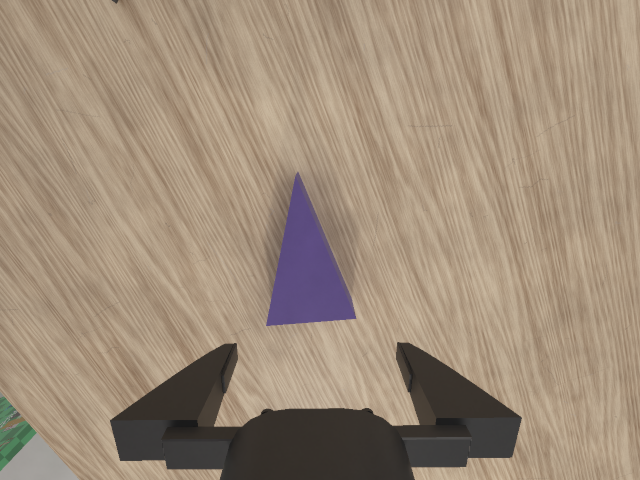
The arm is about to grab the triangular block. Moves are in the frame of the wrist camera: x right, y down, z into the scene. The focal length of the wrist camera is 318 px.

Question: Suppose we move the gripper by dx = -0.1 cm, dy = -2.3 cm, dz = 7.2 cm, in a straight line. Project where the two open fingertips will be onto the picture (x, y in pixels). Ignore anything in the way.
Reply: (261, 287) and (372, 287)

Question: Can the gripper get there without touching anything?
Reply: No.

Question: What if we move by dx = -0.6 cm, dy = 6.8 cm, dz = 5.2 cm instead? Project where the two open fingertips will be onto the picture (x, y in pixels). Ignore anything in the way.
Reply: (248, 422) and (369, 421)

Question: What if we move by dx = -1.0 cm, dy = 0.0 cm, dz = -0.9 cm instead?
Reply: (213, 357) and (381, 356)

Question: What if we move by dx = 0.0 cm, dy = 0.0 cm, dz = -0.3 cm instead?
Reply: (236, 352) and (397, 351)

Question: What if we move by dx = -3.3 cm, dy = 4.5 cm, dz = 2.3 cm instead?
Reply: (191, 412) and (332, 411)

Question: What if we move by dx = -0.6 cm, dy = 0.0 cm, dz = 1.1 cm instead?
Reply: (231, 344) and (380, 343)

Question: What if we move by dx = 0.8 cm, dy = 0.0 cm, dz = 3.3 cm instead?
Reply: (264, 332) and (397, 332)

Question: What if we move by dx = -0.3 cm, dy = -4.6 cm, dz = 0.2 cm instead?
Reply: (232, 263) and (389, 263)

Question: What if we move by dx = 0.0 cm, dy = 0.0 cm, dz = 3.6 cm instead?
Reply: (251, 331) and (383, 330)
